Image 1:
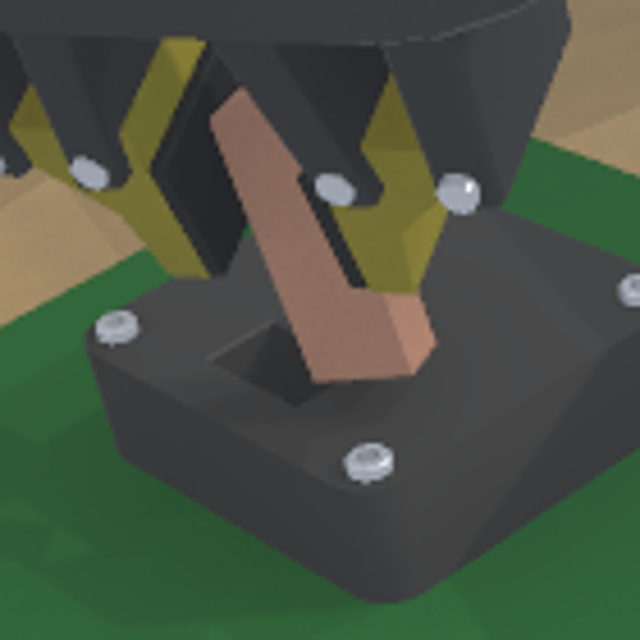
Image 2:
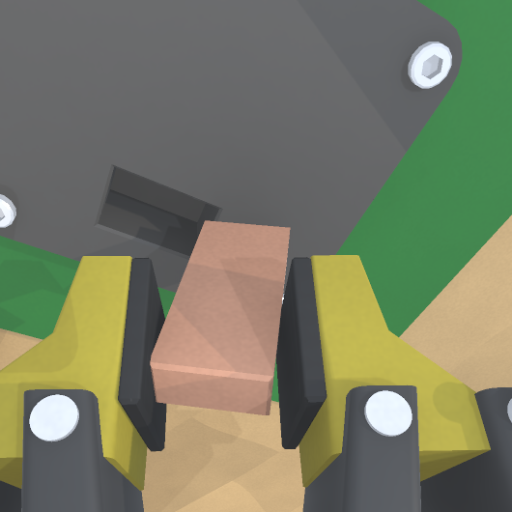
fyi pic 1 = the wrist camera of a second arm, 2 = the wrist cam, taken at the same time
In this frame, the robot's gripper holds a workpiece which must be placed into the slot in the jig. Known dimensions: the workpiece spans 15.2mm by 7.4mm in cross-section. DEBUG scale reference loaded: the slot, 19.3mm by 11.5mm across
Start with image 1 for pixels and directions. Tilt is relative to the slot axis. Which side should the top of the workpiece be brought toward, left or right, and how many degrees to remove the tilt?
Right, 9°

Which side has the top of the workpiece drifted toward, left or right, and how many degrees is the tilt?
Left, 9°

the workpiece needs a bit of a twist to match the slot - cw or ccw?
cw

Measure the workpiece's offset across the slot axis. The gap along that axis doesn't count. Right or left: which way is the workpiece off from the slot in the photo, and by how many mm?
Right, 12 mm

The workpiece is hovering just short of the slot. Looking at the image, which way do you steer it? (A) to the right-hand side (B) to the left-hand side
B

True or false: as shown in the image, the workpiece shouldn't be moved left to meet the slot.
False

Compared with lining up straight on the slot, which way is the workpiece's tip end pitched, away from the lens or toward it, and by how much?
Toward the lens, 6°

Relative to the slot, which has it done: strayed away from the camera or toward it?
toward

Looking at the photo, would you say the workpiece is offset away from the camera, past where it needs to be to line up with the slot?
No
